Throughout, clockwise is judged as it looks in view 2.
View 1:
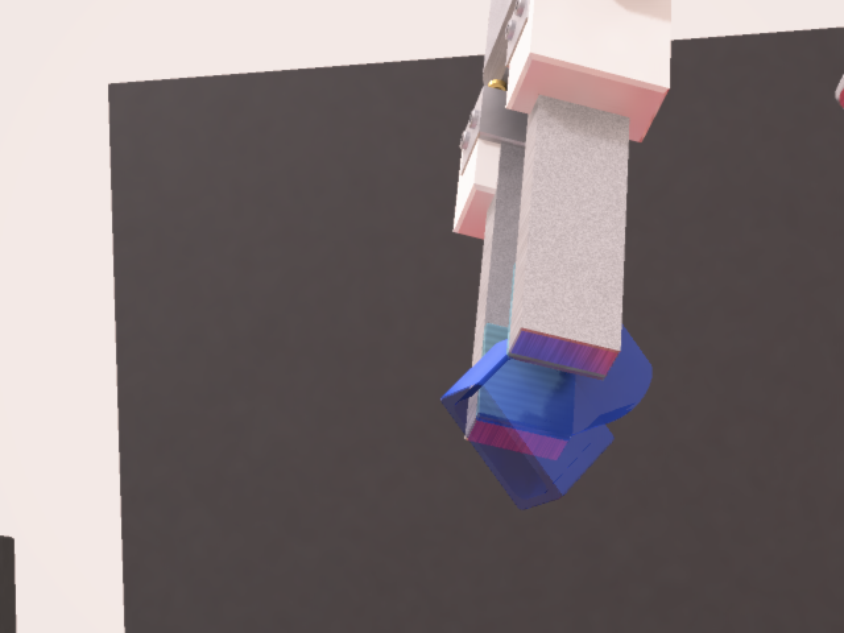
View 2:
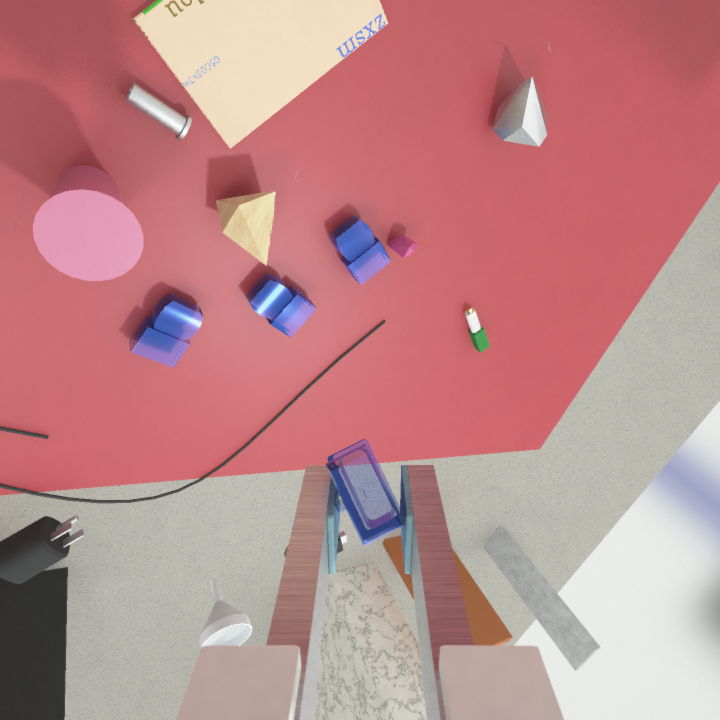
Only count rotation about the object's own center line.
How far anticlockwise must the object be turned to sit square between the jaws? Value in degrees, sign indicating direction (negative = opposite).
-26.3
